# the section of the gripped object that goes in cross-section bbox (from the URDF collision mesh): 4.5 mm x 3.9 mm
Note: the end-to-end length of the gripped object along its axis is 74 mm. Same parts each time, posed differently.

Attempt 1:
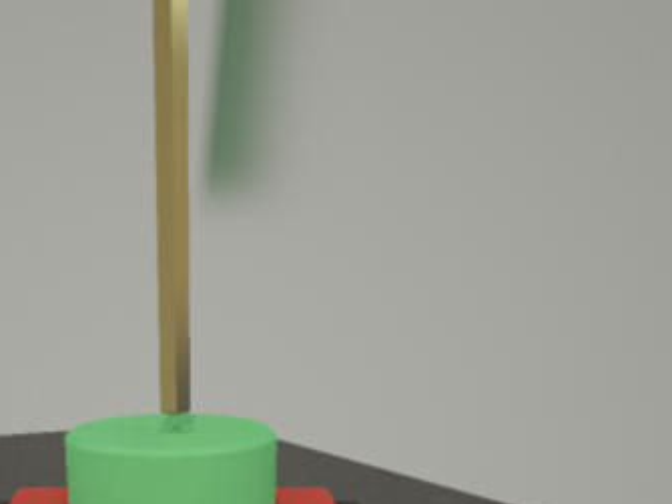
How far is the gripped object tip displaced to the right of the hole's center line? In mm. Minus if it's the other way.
0.0
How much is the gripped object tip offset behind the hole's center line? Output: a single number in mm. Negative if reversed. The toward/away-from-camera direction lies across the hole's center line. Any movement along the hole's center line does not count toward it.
0.0
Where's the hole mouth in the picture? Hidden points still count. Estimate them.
(174, 430)

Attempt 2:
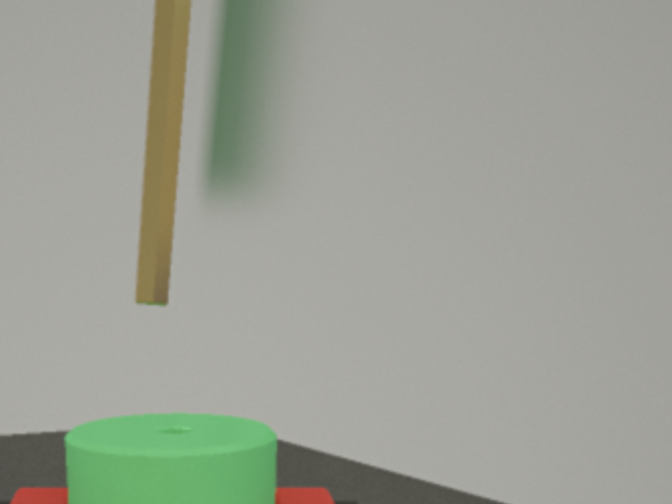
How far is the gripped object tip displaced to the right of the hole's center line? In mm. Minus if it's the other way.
-2.8
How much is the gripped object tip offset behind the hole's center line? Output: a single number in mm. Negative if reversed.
-2.8
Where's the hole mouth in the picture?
(174, 430)

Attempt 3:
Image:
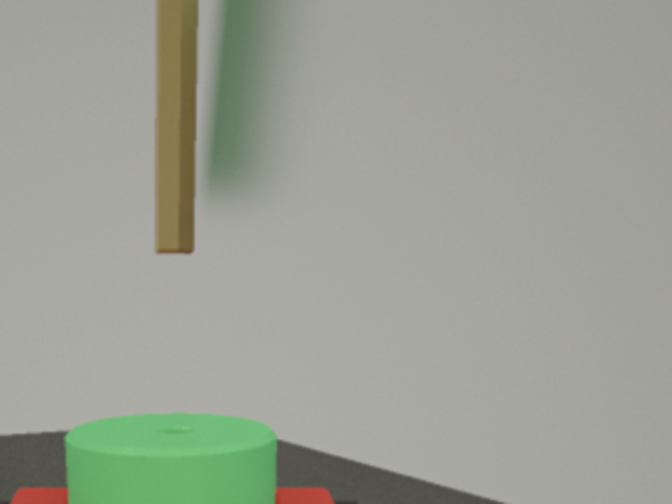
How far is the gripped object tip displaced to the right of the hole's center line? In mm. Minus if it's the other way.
0.1
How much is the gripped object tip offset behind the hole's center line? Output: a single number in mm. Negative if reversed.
-11.6
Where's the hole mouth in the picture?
(174, 430)
